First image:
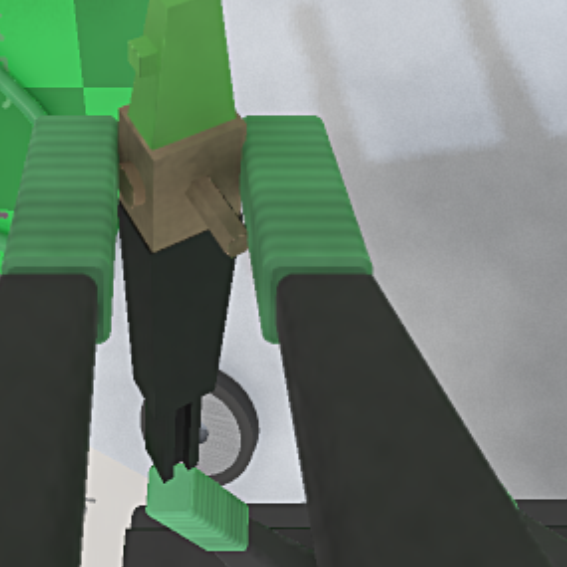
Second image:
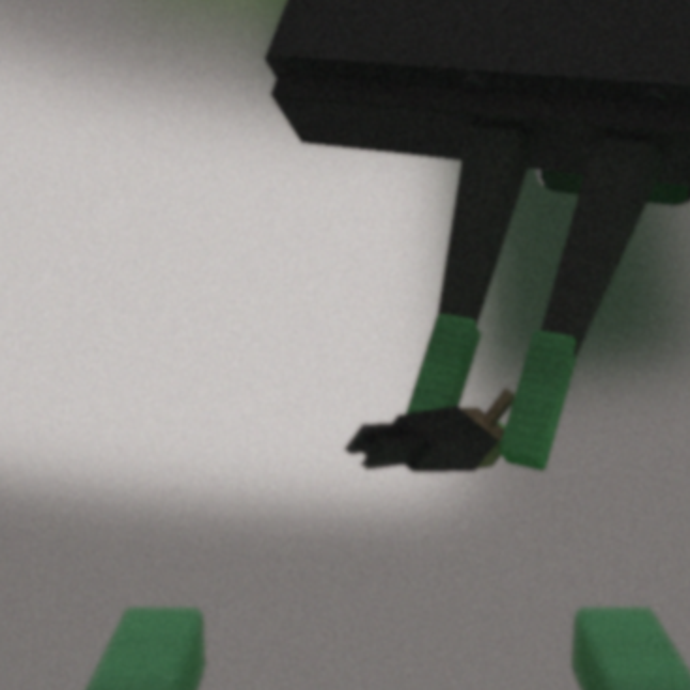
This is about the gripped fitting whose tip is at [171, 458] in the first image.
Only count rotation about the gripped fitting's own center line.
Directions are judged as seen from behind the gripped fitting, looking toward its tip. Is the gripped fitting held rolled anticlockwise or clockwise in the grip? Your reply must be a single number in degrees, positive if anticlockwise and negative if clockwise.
27
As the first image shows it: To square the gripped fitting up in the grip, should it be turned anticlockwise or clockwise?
clockwise
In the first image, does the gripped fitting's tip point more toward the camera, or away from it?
away
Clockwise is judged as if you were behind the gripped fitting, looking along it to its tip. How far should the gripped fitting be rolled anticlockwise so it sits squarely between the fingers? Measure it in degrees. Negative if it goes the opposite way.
-27
